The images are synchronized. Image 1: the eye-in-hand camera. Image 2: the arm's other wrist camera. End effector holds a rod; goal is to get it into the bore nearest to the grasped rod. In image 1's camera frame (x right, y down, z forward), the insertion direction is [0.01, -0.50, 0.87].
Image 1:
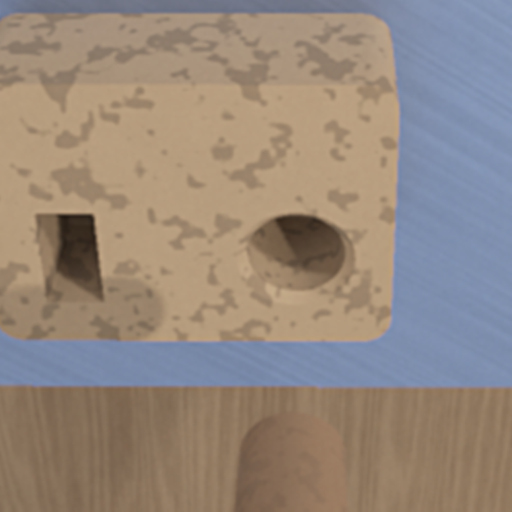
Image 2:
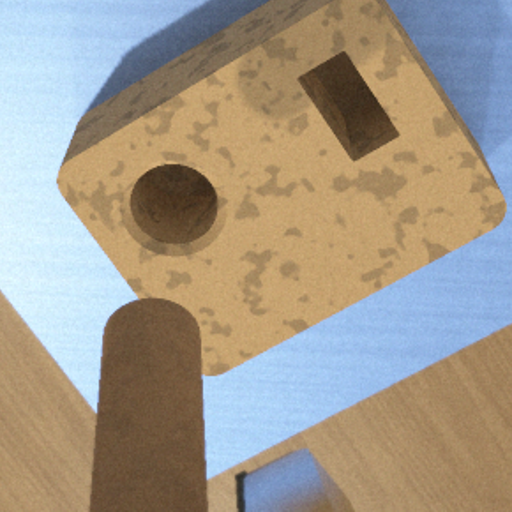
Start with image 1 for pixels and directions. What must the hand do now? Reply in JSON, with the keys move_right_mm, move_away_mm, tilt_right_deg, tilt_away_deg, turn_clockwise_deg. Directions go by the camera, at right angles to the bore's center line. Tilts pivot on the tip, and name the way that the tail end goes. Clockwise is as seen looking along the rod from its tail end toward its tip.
{"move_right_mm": -0.2, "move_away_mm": -0.2, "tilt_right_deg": 0, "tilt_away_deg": 9, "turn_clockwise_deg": 0}
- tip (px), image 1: (292,455)
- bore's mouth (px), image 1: (296,259)
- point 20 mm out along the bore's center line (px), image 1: (293,363)
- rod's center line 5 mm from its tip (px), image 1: (291,486)
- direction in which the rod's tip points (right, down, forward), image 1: [0.00, -0.36, 0.93]
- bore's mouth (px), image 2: (173,208)
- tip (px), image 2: (151,337)
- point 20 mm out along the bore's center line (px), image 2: (163,277)
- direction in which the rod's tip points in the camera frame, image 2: [-0.01, -0.39, 0.92]
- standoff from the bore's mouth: 34.4 mm
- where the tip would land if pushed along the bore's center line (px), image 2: (171,208)
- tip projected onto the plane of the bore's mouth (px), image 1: (297,261)
